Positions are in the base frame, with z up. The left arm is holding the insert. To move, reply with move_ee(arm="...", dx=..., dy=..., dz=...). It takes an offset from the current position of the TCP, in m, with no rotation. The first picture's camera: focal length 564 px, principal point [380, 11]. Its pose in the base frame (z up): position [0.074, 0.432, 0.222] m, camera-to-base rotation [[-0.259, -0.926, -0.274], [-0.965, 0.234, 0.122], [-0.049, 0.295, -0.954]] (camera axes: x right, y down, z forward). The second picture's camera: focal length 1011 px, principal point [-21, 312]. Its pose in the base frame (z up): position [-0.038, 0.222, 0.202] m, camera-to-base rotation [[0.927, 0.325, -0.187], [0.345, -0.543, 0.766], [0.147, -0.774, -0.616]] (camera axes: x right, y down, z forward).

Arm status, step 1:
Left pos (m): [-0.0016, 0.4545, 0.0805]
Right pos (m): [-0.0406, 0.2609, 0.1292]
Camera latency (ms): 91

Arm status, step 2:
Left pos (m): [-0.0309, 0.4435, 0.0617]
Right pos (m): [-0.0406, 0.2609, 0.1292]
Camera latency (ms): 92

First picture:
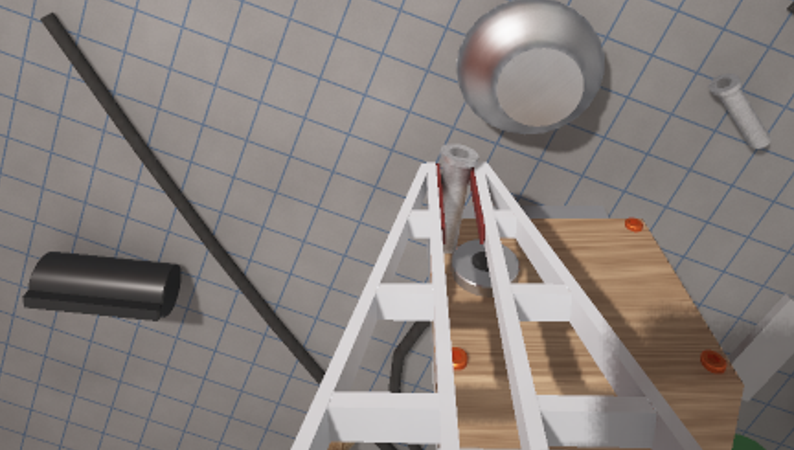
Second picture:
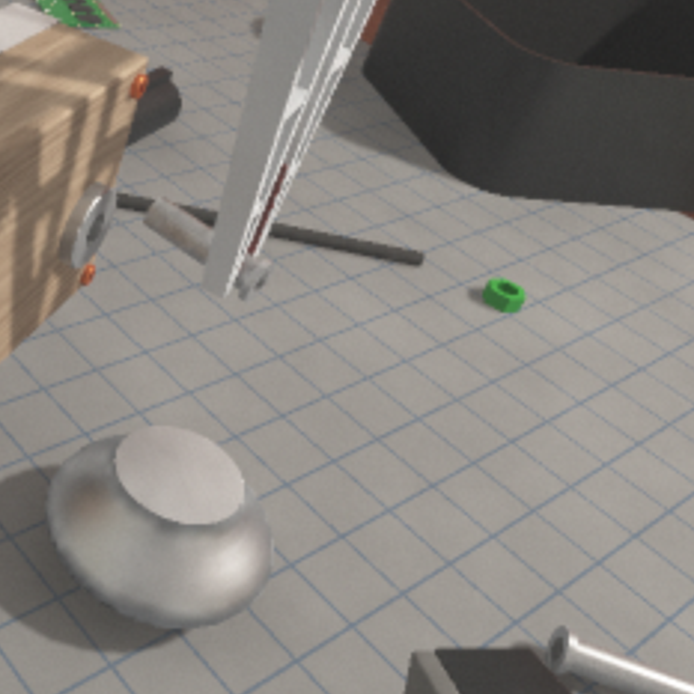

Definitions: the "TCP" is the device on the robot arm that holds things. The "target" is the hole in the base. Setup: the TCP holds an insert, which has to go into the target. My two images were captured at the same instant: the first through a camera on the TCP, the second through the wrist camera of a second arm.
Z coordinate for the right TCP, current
0.1292 m

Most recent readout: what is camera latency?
92 ms

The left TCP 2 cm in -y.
move_ee(arm="left", dx=0.0000, dy=-0.0200, dz=0.0000)
